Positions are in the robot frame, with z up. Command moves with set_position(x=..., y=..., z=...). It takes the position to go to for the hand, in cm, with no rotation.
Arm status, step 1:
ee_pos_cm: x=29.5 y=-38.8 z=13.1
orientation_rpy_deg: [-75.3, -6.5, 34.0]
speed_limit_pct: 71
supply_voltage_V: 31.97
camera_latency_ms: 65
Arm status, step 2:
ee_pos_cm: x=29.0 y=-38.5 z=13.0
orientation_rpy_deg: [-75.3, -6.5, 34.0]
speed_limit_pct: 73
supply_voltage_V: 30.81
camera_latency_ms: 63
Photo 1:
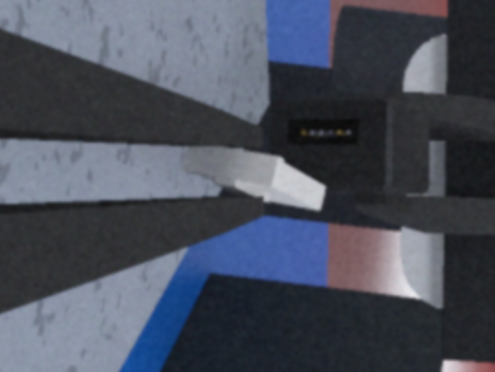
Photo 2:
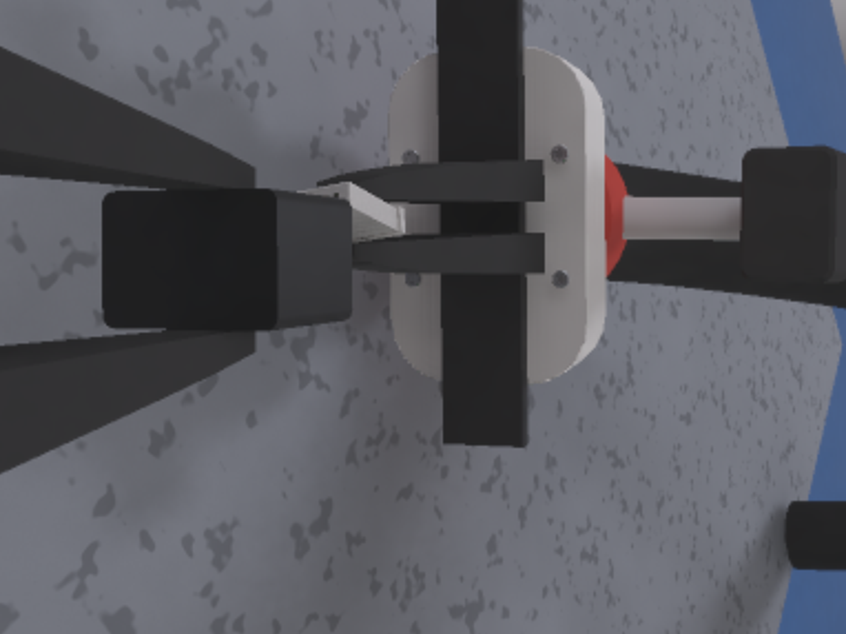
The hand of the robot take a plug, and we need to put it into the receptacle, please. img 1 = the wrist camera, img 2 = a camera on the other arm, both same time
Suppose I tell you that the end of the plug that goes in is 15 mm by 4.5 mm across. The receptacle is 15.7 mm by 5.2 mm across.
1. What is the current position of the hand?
x=29.0 y=-38.5 z=13.0
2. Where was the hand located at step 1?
x=29.5 y=-38.8 z=13.1
